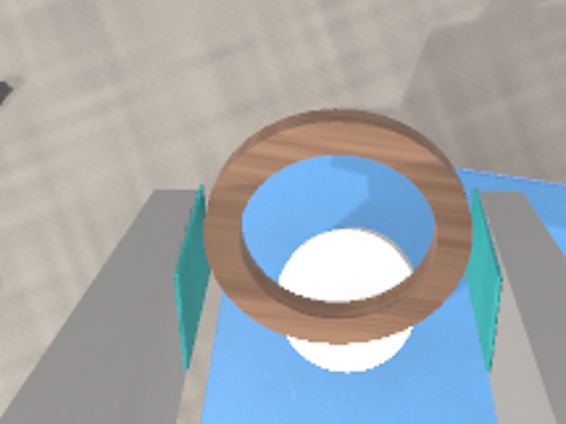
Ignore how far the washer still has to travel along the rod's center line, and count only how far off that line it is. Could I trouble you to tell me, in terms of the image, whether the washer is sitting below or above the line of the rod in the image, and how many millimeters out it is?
Above, 13.9 mm

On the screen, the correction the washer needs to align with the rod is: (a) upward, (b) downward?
(b) downward

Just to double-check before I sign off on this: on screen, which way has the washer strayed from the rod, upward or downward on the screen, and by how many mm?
Upward, 13.9 mm

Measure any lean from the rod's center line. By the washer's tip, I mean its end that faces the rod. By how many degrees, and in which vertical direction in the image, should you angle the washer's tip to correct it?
33° down

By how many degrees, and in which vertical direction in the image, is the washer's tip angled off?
33° up

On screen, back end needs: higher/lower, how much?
Higher, 33°
